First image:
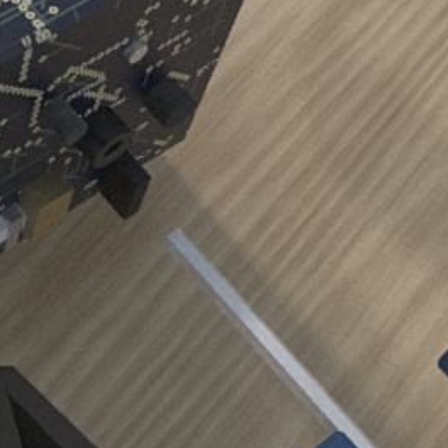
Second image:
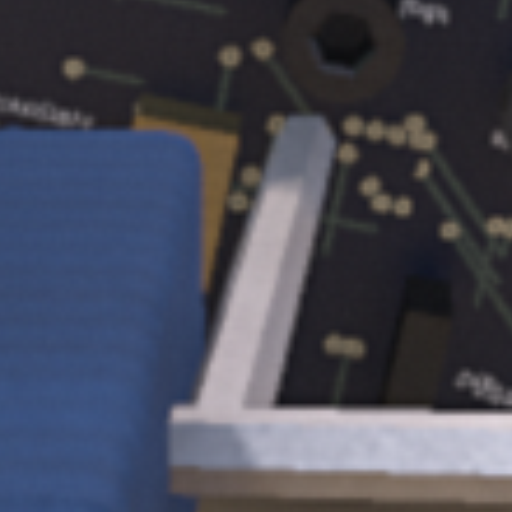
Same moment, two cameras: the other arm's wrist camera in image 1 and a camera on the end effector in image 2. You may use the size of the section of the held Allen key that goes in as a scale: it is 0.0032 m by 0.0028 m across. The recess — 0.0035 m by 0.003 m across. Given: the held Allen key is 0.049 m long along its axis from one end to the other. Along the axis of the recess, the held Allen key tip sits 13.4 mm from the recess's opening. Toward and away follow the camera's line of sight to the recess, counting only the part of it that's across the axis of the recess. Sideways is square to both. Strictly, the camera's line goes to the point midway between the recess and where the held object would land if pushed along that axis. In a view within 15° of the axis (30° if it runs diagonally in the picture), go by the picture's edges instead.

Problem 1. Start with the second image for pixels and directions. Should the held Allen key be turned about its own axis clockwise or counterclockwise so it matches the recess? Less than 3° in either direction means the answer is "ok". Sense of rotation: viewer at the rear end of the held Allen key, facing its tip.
Clockwise
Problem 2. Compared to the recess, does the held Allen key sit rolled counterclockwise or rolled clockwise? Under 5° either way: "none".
Counterclockwise
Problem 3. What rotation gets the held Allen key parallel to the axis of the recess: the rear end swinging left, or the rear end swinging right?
Right
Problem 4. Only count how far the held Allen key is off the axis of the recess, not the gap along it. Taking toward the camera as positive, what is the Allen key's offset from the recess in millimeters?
-1.3 mm
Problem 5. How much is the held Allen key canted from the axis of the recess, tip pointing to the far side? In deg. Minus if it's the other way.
5.7
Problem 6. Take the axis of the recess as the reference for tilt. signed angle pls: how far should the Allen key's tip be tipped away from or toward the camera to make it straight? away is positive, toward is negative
-5.7°
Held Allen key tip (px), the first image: [170, 235]
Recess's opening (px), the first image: [113, 149]
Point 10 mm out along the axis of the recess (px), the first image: [163, 205]
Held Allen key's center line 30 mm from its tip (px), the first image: [339, 425]
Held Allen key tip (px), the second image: [305, 140]
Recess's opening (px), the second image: [342, 44]
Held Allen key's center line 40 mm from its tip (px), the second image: [236, 383]
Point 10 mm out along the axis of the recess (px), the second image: [338, 100]
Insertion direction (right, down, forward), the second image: [-0.02, -0.39, 0.92]
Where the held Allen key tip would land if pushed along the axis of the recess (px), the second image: [313, 62]
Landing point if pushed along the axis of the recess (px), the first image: [103, 160]
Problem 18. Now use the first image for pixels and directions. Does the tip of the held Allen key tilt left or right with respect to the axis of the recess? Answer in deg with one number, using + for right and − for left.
0.1
